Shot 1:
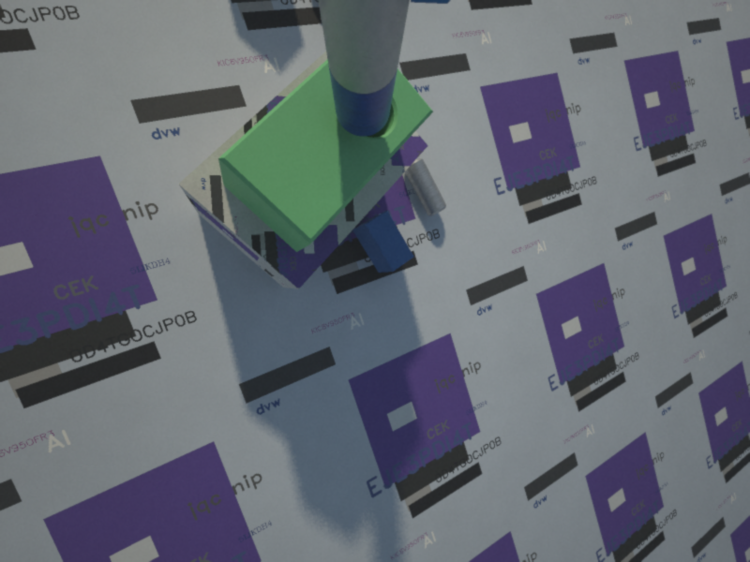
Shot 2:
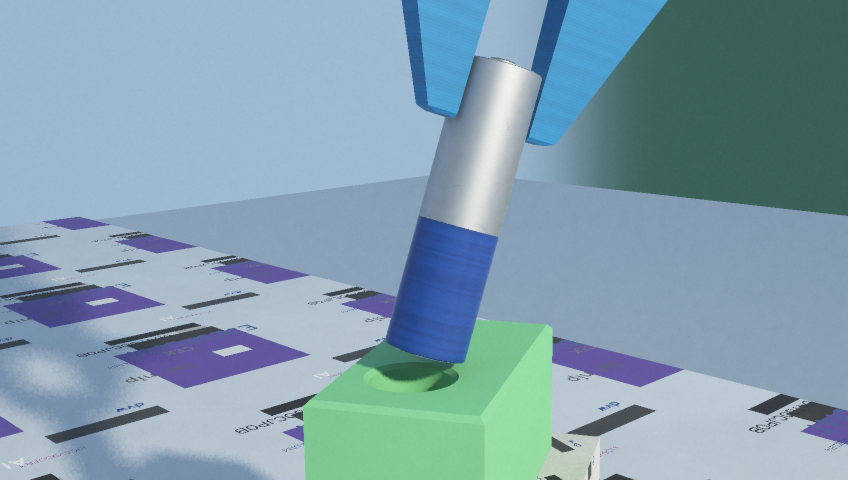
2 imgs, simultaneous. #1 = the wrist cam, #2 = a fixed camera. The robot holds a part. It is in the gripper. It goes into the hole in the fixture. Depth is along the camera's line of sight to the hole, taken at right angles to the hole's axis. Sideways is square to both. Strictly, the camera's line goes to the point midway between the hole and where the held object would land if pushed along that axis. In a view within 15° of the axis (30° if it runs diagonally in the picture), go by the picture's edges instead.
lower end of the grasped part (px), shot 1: x=362, y=109
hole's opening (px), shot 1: x=370, y=109
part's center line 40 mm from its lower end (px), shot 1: x=363, y=27
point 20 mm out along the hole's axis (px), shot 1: x=393, y=79
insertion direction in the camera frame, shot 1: [-0.35, 0.00, 0.94]
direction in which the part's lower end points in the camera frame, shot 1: [-0.04, -0.02, 1.00]
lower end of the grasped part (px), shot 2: x=424, y=352
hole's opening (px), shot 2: x=411, y=376
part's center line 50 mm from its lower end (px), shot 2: x=483, y=133
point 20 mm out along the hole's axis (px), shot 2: x=409, y=287
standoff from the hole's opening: 4 mm
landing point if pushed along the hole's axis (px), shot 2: x=424, y=370
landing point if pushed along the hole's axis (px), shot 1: x=359, y=115
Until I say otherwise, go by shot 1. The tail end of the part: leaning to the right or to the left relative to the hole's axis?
left
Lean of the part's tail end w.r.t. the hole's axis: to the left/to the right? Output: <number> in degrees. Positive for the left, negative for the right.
+14
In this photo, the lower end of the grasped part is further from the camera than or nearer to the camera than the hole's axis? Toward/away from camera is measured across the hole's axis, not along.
nearer
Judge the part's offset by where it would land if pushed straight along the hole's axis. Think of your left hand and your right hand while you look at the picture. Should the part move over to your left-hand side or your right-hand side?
It should move over to the right-hand side.
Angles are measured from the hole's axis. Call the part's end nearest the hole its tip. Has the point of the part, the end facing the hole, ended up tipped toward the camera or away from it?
Away from it
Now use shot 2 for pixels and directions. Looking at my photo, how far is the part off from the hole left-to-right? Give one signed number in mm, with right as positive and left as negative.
+3 mm
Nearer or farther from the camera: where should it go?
nearer
